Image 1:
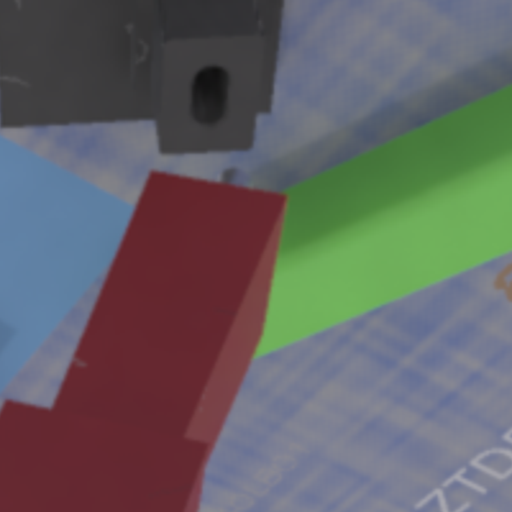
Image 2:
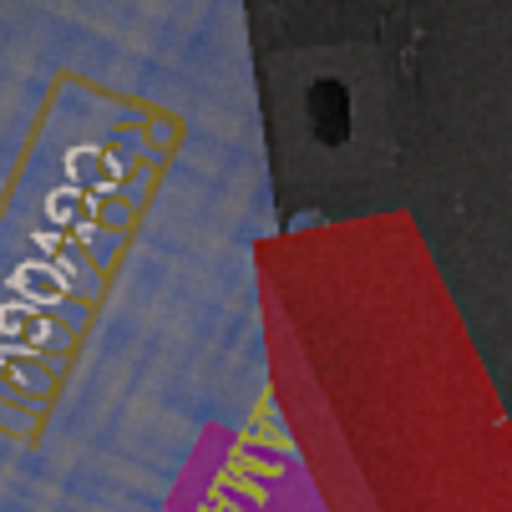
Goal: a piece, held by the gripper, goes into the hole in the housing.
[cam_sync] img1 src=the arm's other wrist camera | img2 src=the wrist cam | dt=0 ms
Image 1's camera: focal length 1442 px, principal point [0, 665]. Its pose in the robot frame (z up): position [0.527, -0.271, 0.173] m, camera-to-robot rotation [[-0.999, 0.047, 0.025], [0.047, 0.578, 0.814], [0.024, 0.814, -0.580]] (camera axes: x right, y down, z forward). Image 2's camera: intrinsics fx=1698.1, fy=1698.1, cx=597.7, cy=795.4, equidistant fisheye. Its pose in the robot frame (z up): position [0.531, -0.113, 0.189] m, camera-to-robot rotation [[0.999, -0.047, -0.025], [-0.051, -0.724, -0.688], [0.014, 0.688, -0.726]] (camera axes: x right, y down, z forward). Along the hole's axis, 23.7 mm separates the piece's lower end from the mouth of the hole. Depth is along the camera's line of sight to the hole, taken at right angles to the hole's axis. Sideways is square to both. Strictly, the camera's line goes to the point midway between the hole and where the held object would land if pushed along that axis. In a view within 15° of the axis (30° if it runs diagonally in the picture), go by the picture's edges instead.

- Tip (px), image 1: [232, 198]
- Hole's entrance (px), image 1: [210, 97]
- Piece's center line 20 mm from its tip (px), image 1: [187, 305]
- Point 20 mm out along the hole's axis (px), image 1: [230, 207]
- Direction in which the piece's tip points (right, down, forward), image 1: [0.32, -0.71, 0.63]
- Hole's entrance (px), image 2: [329, 113]
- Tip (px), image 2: [309, 243]
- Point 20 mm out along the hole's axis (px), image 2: [302, 189]
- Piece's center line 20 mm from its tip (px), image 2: [364, 358]
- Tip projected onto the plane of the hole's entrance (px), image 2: [339, 147]
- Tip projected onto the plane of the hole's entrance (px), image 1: [207, 67]
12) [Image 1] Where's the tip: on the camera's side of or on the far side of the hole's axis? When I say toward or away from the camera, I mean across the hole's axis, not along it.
Camera's side
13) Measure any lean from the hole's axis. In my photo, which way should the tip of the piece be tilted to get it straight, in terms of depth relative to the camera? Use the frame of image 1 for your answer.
Toward the camera
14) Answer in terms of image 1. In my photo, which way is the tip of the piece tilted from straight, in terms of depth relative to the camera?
Away from the camera
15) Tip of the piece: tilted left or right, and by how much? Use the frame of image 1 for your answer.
Right by 17.3°
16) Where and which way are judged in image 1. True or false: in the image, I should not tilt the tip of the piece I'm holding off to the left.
False
